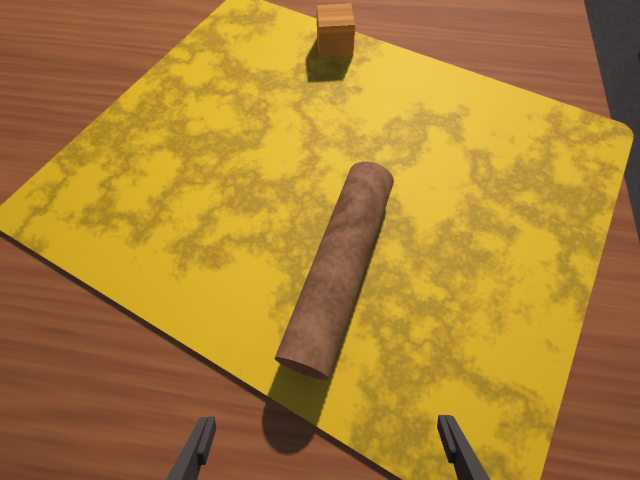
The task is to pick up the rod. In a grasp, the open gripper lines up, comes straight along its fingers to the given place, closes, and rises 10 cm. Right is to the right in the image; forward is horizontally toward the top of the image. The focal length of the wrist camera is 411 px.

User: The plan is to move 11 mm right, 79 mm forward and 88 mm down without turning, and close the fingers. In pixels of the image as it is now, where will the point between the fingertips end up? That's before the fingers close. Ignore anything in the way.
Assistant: [342, 293]

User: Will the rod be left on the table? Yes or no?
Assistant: No

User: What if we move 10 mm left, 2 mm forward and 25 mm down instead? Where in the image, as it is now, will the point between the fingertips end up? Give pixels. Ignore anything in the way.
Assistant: [299, 419]

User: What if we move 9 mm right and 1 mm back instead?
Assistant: [352, 425]
